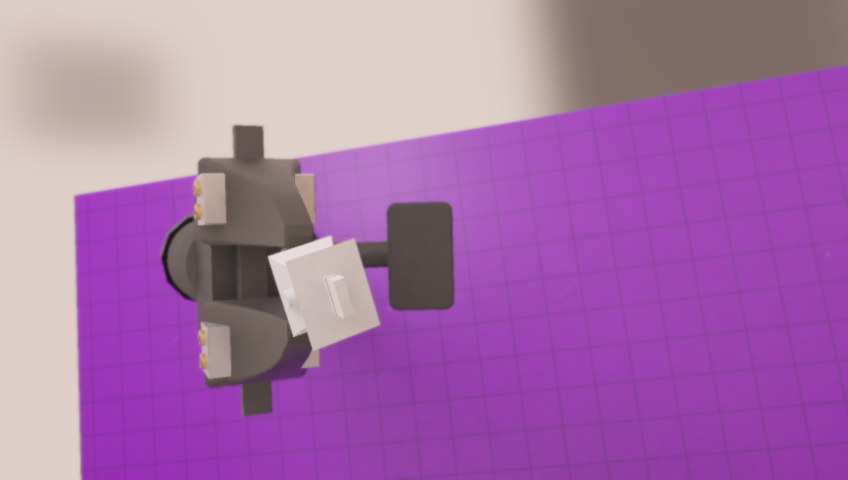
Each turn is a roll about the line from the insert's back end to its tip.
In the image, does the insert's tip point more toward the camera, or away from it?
toward
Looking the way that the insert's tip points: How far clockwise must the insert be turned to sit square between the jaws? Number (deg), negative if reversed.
-16.0
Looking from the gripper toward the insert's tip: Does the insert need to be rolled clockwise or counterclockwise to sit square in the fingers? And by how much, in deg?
16.0 degrees counterclockwise
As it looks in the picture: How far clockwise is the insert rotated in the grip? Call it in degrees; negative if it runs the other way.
-16.0
